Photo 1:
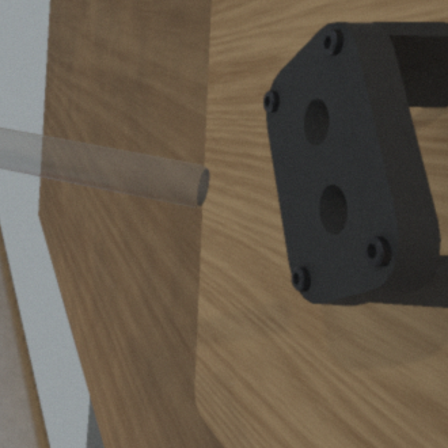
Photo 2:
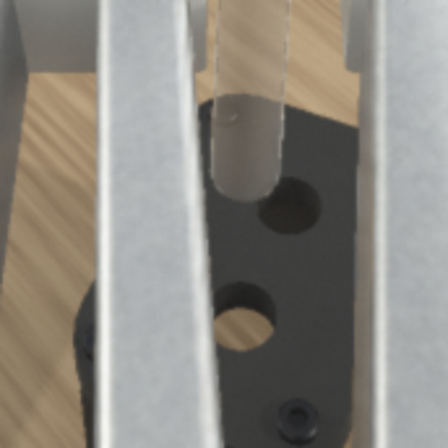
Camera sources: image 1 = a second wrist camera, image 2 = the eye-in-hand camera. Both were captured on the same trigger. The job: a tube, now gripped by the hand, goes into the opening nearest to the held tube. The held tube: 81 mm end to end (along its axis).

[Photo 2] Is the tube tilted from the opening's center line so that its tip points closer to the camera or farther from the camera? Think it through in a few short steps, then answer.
Tip at [244, 178]
20 mm back along its center line: [251, 45]
If it were straight, that would be at [245, 65]
The difference has a component of 22.6 px farther from the camera
At about 6.45 px/mm, that's 22.6 / 6.45 = 3.5 mm
Its back end leans asin(3.5 / 20) = 10° that way, so its tip points closer to the camera
Answer: Closer
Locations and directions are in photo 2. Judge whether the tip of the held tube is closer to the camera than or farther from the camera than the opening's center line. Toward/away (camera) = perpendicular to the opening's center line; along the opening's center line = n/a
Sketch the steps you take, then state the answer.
Photo 2: tip at [244, 178], opening at [240, 315]
Photo 1: tip at [203, 187], opening at [332, 209]
Let g be the gap along the axis, d the offset away from photo 2's camera, and s the offset to the right in photo 2
s ≈ 0.4 mm
In photo 2 it looks 15.2 mm out along the axis: 0.54 g + 0.84 d = 15.2
In photo 1 it looks 20.9 mm out along the axis: 0.89 g + 0.29 d - 0.35 s = 20.9
Solving: g = 22.4 mm, d = 3.7 mm
Answer: Farther
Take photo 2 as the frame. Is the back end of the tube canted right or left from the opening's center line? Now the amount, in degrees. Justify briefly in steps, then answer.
Tip at [244, 178]
20 mm back along its center line: [251, 45]
If it were straight, that would be at [245, 65]
The difference has a component of 6.6 px right
At about 8.49 px/mm, that's 6.6 / 8.49 = 0.8 mm
Its back end leans asin(0.8 / 20) = 2° that way, so its tip points left
Answer: 2° right
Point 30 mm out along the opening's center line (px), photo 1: [166, 201]
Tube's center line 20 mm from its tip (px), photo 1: [98, 167]
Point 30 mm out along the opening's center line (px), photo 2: [241, 163]
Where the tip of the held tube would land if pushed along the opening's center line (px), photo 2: [243, 288]
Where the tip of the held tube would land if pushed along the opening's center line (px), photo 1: [326, 192]
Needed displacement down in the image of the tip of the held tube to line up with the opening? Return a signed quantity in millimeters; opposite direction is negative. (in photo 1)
3.1
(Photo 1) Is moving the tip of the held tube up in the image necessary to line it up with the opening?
No
